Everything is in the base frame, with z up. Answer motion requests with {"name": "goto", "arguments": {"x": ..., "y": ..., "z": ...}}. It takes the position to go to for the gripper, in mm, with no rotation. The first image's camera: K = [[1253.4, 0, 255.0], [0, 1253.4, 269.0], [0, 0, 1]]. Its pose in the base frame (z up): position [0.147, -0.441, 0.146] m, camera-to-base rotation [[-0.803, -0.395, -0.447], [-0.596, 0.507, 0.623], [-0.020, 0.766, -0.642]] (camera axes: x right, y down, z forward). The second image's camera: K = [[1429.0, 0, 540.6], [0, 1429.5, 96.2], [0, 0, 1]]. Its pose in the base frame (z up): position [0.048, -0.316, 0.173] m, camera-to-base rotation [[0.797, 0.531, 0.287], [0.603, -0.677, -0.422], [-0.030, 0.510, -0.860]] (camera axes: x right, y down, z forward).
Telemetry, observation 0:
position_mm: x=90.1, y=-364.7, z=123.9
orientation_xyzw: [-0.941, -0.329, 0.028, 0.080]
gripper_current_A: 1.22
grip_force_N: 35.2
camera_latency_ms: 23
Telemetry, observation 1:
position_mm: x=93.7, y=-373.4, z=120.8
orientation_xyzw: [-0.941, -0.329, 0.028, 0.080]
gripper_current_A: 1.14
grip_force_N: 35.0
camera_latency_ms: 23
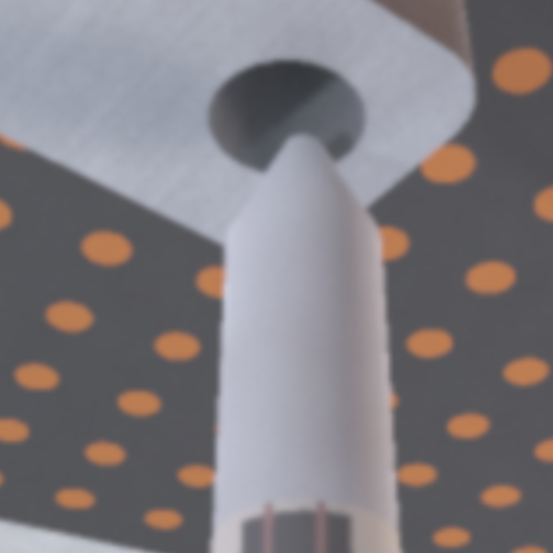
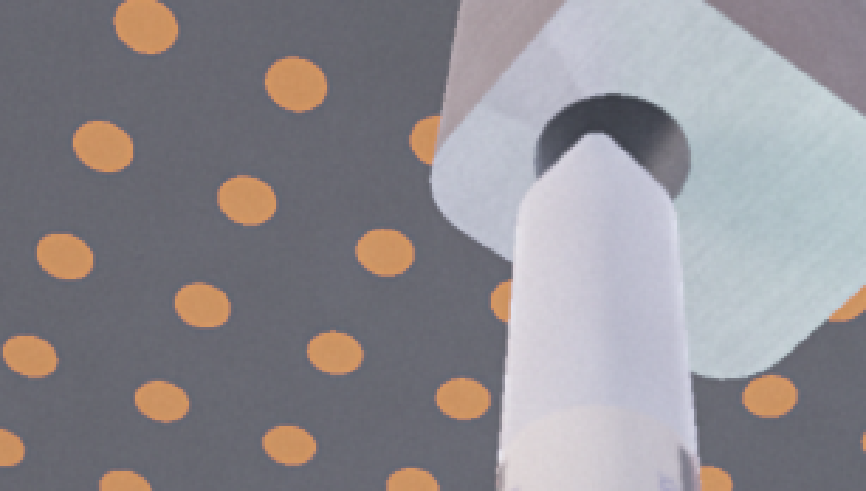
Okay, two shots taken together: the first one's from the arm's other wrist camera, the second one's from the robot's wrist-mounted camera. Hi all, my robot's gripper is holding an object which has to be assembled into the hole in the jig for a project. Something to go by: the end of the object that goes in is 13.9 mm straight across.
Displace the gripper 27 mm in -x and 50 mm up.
{"name": "goto", "arguments": {"x": 66.7, "y": -373.4, "z": 170.8}}
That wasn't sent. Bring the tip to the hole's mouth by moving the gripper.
{"name": "goto", "arguments": {"x": 96.3, "y": -374.2, "z": 119.4}}
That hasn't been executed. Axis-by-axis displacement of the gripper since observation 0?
x=3.6, y=-8.7, z=-3.1
